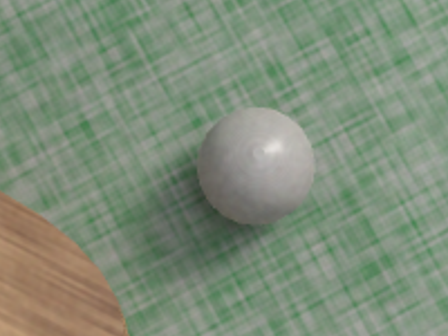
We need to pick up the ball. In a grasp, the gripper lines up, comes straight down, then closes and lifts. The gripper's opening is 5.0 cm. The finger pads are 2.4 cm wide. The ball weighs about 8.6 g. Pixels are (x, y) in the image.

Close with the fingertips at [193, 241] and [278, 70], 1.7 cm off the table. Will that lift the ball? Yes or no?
Yes
